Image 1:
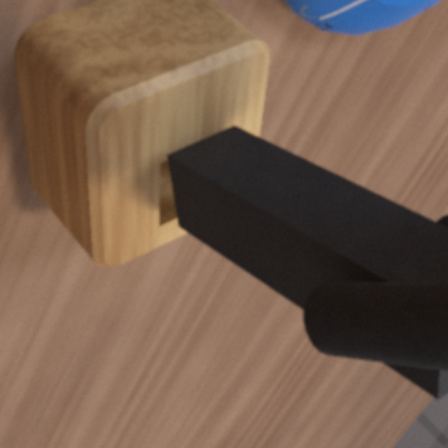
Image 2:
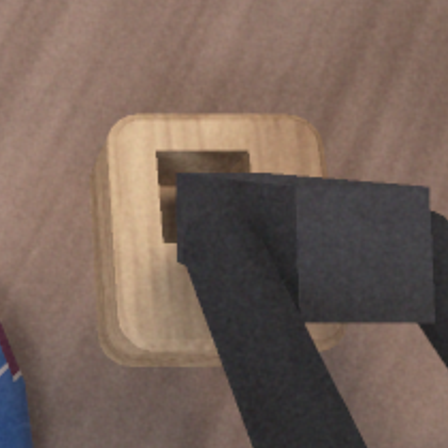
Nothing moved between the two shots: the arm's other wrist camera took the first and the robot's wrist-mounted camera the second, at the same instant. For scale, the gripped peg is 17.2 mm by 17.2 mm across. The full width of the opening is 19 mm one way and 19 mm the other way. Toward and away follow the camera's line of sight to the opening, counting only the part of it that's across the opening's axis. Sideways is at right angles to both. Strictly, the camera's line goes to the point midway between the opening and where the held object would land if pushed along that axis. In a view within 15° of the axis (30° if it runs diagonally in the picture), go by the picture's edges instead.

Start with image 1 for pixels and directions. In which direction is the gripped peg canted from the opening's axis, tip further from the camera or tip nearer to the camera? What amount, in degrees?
further, 14°

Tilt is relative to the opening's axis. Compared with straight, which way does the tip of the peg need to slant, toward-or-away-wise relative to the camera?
Toward the camera

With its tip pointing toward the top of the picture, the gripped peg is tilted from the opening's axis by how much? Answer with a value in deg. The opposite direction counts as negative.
-10

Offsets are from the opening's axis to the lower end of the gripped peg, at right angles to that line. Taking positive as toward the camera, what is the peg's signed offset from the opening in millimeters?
+5 mm

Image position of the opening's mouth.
(195, 179)

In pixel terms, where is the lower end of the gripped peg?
(206, 176)

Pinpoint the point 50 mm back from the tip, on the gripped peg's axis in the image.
(378, 274)

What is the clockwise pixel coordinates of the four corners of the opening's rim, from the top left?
(160, 163), (233, 131), (226, 194), (158, 227)

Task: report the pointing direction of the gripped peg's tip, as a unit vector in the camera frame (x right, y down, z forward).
[-0.56, -0.42, 0.71]

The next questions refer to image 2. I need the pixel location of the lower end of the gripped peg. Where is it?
(220, 217)

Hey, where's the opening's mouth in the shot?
(206, 196)

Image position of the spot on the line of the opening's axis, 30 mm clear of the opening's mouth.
(246, 153)

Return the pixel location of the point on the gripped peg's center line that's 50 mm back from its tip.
(308, 239)

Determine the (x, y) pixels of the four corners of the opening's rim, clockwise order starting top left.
(155, 150), (248, 150), (259, 243), (163, 243)

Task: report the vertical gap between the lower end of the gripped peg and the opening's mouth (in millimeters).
5 mm

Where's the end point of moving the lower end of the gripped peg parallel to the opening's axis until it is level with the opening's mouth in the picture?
(214, 222)

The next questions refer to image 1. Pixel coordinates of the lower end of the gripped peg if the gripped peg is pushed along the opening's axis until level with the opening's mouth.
(192, 163)
